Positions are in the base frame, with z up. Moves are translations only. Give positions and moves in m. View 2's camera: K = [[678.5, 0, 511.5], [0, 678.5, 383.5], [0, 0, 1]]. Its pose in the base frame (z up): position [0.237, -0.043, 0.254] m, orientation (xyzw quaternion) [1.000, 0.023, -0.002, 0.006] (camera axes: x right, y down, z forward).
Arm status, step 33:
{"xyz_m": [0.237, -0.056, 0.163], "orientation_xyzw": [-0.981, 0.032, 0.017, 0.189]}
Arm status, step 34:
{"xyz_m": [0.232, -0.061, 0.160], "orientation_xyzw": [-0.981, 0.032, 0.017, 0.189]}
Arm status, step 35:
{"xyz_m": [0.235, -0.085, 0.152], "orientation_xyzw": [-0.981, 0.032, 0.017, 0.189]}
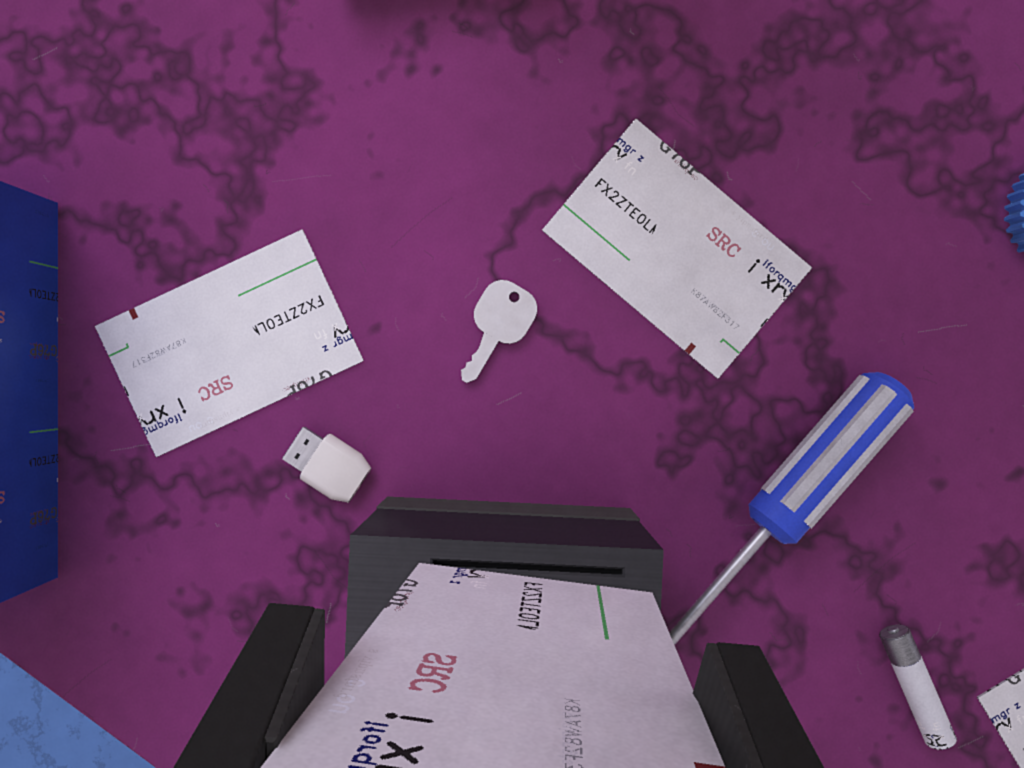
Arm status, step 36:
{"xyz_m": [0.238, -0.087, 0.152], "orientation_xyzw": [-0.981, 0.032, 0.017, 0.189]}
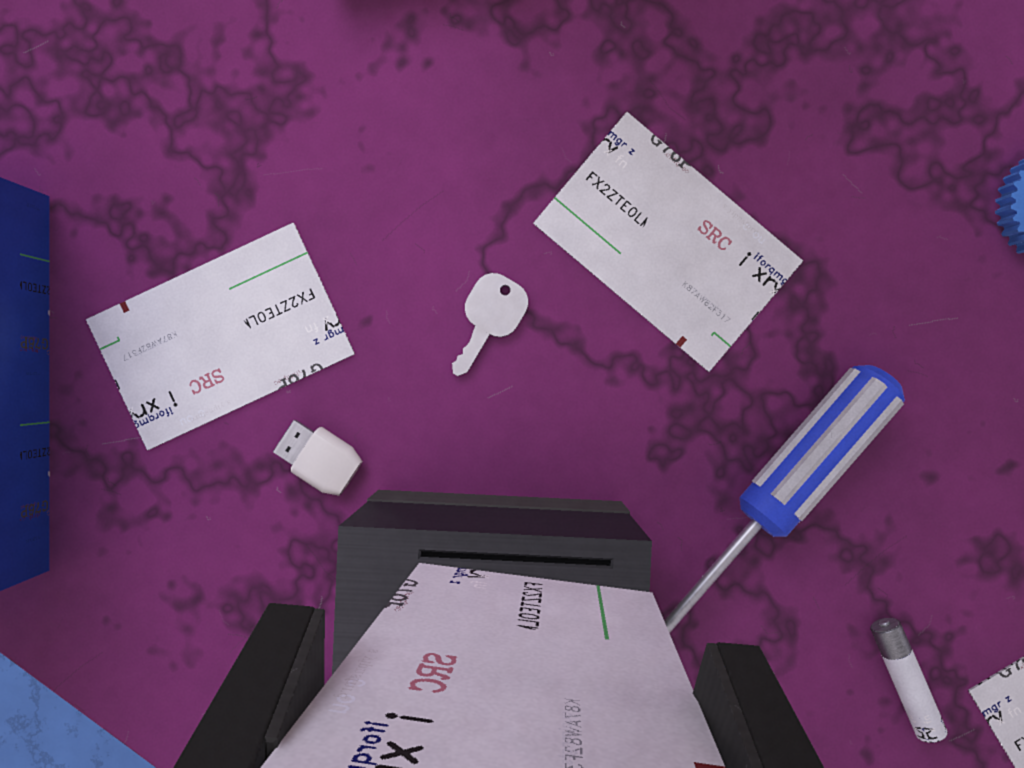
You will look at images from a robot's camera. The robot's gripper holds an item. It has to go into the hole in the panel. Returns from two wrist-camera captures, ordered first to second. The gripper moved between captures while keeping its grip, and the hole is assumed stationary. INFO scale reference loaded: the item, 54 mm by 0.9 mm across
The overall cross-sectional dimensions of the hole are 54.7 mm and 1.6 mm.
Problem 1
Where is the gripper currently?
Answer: [0.238, -0.087, 0.152]

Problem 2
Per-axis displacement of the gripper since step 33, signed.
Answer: [0.001, -0.031, -0.011]
